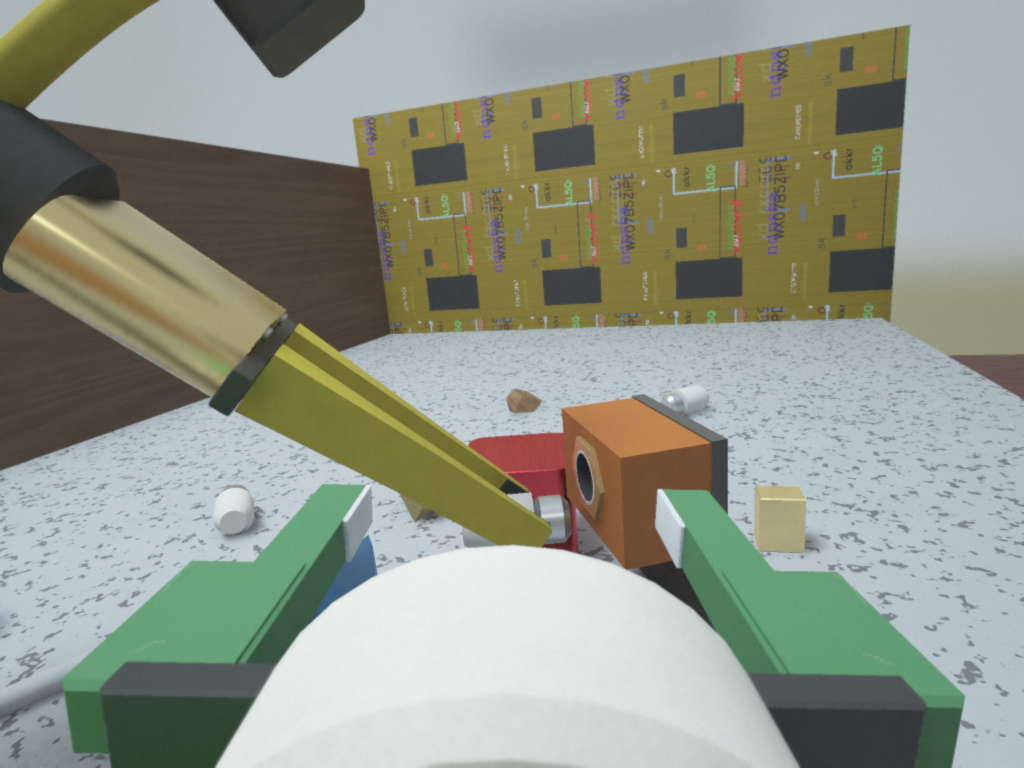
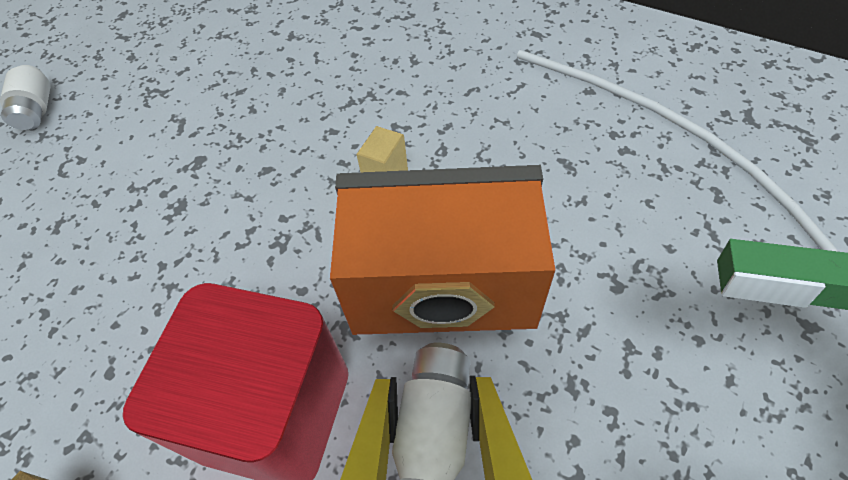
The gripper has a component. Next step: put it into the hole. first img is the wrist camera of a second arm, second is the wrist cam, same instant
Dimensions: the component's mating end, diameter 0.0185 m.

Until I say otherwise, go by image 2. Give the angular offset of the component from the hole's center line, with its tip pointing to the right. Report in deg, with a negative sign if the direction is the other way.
10.0
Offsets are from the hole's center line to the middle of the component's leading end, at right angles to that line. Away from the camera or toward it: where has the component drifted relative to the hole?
Away from it
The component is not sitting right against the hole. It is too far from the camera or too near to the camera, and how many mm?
Too far from the camera, by 15.9 mm.
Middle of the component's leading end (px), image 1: (568, 517)
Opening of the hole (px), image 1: (584, 477)
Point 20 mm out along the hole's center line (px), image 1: (535, 485)
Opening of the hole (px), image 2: (443, 309)
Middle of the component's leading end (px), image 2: (444, 350)
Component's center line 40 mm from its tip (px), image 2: (425, 477)
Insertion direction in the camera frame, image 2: [-0.01, -0.84, 0.54]
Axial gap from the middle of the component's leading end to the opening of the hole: 7.4 mm
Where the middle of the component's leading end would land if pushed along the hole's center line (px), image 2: (443, 330)
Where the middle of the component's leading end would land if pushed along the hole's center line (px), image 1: (586, 514)
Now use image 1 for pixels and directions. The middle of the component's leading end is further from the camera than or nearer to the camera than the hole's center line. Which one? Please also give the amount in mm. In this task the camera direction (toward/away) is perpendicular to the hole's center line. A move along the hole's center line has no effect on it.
Further, 7.2 mm
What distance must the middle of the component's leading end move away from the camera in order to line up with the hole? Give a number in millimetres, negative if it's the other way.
-7.2
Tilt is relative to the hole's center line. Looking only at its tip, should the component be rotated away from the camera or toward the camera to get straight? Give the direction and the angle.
Away from the camera, 8.9°
